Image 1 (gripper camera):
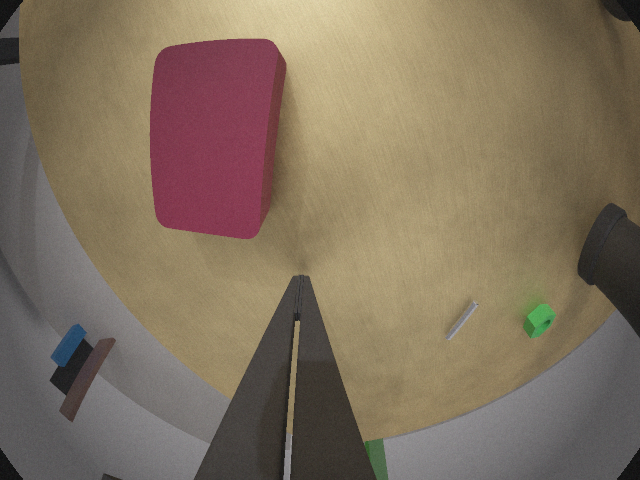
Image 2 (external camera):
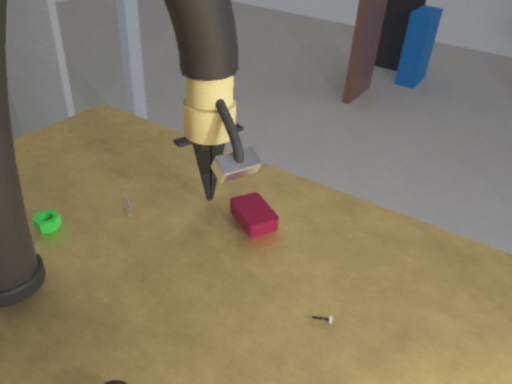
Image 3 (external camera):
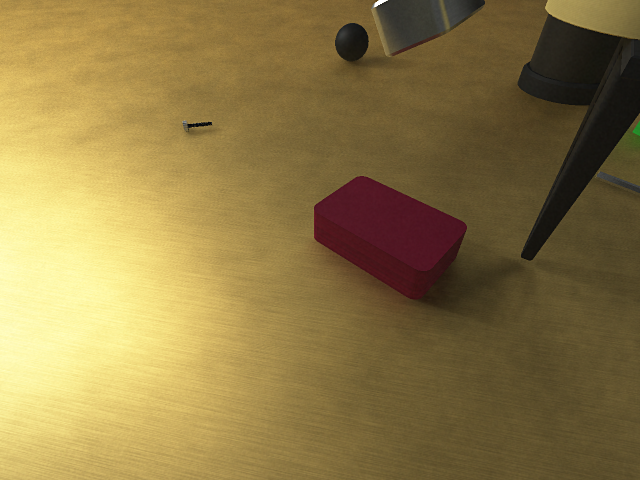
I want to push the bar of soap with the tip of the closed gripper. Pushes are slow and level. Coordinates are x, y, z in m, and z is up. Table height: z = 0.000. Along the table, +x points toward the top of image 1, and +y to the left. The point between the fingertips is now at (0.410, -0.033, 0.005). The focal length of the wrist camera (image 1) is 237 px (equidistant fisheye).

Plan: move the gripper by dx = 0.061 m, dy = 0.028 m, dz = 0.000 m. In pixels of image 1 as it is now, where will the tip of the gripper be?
(234, 167)

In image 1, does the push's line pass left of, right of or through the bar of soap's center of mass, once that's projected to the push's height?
Through it

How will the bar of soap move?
It slides along with almost no turn.
